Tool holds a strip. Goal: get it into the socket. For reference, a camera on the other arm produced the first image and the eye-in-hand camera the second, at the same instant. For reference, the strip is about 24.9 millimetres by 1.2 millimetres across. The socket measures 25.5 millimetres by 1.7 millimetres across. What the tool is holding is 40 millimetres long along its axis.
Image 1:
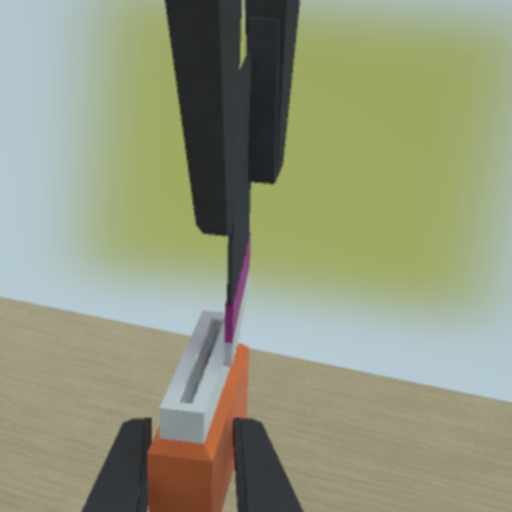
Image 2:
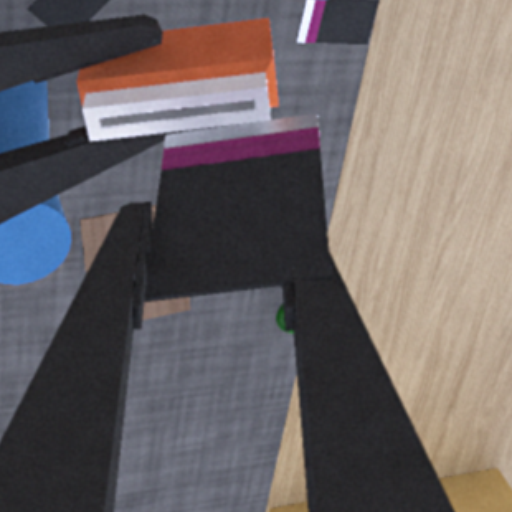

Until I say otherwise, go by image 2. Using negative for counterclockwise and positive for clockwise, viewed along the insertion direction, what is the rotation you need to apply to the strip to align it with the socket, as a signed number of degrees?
+3°
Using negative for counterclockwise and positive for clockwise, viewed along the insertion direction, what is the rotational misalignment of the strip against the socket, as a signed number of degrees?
-3°
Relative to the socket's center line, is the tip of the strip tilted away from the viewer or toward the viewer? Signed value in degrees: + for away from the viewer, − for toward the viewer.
0
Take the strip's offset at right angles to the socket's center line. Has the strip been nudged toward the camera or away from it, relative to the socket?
Away from it
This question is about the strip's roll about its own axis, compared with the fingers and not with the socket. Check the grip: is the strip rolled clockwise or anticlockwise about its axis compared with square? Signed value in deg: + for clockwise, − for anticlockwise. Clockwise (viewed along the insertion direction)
-11
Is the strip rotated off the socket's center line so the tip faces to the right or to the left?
Right
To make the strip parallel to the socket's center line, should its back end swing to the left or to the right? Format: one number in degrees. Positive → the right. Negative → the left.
2
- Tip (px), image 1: (237, 324)
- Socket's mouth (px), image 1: (203, 356)
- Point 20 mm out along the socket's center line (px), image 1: (204, 230)
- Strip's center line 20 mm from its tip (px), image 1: (240, 204)
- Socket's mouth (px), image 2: (176, 114)
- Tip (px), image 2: (241, 127)
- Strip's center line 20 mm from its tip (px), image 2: (238, 199)
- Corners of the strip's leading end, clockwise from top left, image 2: (165, 134), (317, 113), (318, 119), (167, 140)
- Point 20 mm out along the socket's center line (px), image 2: (172, 184)
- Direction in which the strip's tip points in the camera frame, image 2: [0.03, -0.55, 0.83]
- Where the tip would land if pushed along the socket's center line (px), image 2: (241, 125)
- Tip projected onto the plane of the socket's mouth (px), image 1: (237, 327)
